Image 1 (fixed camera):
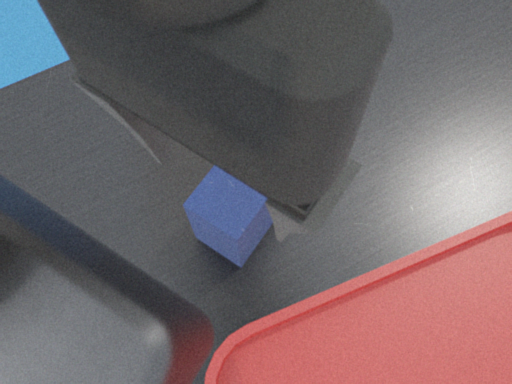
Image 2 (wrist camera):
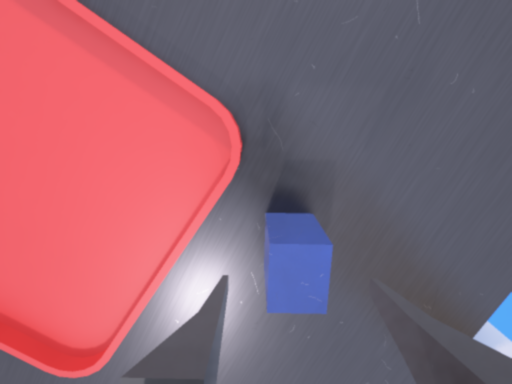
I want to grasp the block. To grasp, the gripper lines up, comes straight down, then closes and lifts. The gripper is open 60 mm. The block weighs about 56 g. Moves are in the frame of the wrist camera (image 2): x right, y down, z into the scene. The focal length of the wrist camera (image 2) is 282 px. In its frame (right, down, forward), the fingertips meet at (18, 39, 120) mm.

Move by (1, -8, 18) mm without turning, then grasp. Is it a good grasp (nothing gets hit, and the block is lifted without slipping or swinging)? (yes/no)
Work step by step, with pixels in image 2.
Open fingertips: (234, 254) and (356, 257)
Their height above the table: 53 mm
Way in: clear.
Between the pads: nothing. They close 4 mm short of it.
Answer: no

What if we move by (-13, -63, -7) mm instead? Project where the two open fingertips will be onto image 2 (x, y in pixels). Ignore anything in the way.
(194, 129) and (344, 134)

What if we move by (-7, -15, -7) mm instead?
(209, 248) and (359, 253)

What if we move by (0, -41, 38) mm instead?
(235, 187) and (342, 190)

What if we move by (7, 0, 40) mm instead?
(248, 258) and (354, 261)

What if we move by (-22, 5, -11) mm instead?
(169, 302) and (324, 306)
